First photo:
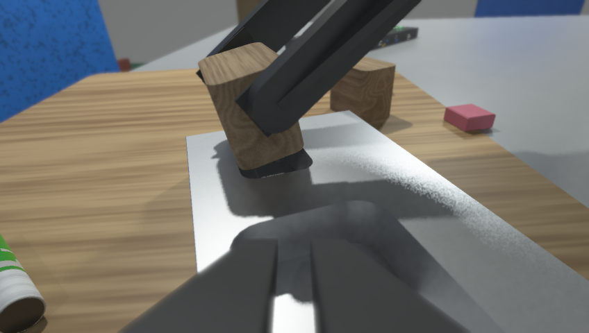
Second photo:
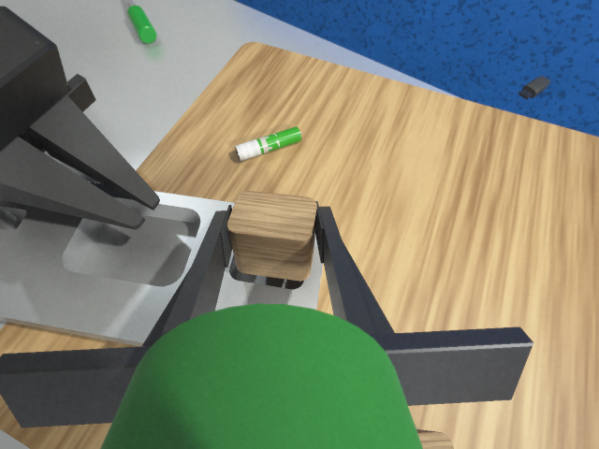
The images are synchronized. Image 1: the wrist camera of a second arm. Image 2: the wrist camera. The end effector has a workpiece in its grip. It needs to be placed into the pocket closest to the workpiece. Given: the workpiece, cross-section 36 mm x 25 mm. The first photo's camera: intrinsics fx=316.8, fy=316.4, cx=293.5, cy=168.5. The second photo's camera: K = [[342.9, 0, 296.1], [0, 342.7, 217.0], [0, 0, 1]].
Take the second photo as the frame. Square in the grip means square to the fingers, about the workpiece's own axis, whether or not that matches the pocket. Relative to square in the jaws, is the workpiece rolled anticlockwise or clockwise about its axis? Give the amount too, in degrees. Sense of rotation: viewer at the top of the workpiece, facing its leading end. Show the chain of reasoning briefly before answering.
Across its leading end, its midline runs from (240, 251) to (312, 260)
Square in the fingers, that would run from (239, 257) to (312, 254)
So it's rolled about 12° clockwise
Answer: 12° clockwise
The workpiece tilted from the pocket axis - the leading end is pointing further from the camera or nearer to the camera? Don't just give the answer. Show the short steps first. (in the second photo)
Leading end at (276, 255)
30 mm back along its center line: (273, 215)
If it were straight, that would be at (272, 227)
The difference has a component of 11.8 px further from the camera
At about 2.05 px/mm, that's 11.8 / 2.05 = 5.8 mm
Its top leans asin(5.8 / 30) = 11° that way, so its leading end points nearer to the camera
Answer: Nearer
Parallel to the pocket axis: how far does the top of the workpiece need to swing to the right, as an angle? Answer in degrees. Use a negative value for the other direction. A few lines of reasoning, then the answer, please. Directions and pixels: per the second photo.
Leading end at (276, 255)
30 mm back along its center line: (273, 215)
If it were straight, that would be at (272, 227)
The difference has a component of 2.7 px to the right
At about 2.36 px/mm, that's 2.7 / 2.36 = 1.1 mm
Its top leans asin(1.1 / 30) = 2° that way, so its leading end points to the left
Answer: -2
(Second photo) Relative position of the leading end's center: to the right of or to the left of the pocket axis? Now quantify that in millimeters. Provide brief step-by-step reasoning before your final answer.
Leading end at (276, 255), pocket at (269, 259)
Gap along the axis ≈ 3.6 mm
Pushed straight in, it lands at (276, 258)
Its miss has a component of 6.9 px to the right
Scale that way ≈ 1.99 px/mm
Offset = 6.9 / 1.99 = 3.5 mm
Answer: 3.5 mm right
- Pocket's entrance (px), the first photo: (268, 150)
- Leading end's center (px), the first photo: (262, 139)
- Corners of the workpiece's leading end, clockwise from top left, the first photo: (224, 131), (278, 112), (308, 148), (241, 174)
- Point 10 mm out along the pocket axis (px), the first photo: (266, 126)
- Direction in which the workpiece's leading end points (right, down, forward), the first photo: [0.21, 0.79, 0.58]
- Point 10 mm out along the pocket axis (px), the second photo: (268, 251)
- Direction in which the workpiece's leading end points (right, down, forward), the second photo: [0.00, 0.66, 0.75]
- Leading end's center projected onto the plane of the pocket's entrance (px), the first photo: (263, 147)
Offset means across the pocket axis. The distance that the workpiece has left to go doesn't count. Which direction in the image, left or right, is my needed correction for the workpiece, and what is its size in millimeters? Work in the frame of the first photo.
Right, 1.9 mm
